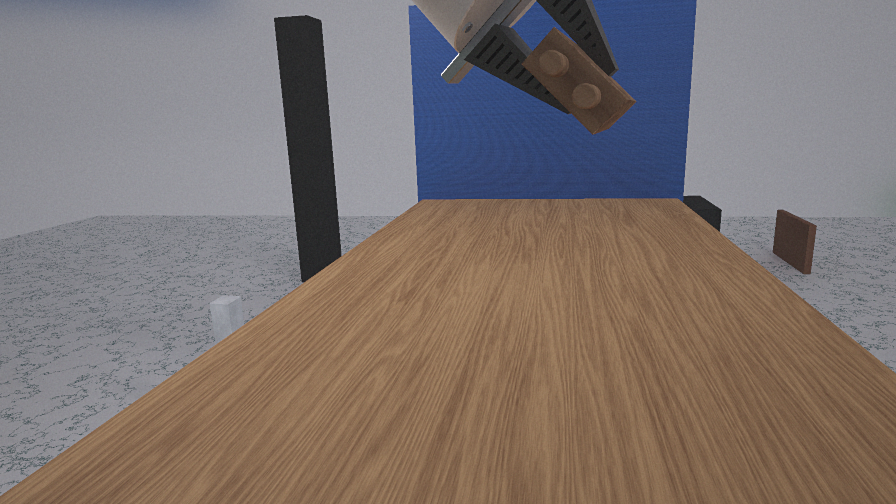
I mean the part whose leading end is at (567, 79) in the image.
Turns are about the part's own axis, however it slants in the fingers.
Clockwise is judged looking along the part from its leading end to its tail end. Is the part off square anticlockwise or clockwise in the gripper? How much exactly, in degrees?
3° anticlockwise

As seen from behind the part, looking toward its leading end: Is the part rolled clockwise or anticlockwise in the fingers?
clockwise

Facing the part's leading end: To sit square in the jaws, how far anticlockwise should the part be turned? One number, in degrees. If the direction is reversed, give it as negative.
-3
